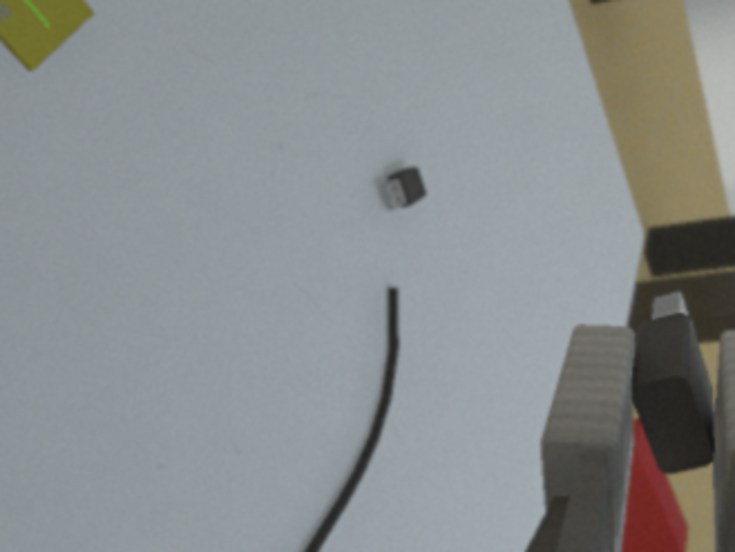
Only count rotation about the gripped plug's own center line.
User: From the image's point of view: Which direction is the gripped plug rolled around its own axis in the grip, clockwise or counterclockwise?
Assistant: Counterclockwise

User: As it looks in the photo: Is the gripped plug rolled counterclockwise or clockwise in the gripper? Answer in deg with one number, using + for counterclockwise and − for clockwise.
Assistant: 19

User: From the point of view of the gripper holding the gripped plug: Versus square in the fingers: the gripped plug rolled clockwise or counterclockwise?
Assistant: Counterclockwise

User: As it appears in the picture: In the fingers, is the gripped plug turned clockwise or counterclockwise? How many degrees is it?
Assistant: 19° counterclockwise
